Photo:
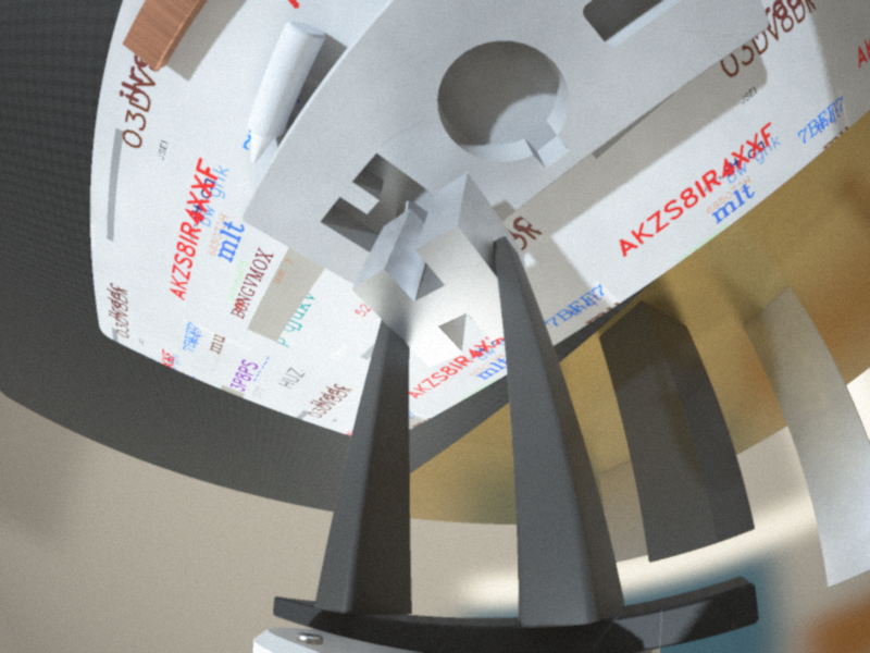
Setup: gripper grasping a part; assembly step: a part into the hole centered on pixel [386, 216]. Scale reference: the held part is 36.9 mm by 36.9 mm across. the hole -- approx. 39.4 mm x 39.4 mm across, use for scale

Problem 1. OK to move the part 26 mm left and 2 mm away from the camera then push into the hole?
Not yet. Tilt the part's back end 8° right and 7° away from the camera, pivoting on its leading end. Turn it 11° counterclockwise, as seen from its back end. Then make that move, and slide it straight in.

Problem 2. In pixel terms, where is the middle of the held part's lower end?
(454,239)

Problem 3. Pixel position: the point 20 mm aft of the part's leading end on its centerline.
(448,269)

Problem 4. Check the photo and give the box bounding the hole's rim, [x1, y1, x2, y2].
[325, 152, 449, 268]

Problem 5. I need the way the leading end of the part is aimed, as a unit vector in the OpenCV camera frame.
[0.14, -0.68, 0.72]

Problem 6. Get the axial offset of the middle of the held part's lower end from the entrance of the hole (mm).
15

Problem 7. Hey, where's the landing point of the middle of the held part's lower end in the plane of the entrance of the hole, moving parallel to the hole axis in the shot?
(453,215)

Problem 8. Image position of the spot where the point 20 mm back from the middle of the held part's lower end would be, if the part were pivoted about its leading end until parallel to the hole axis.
(456,276)
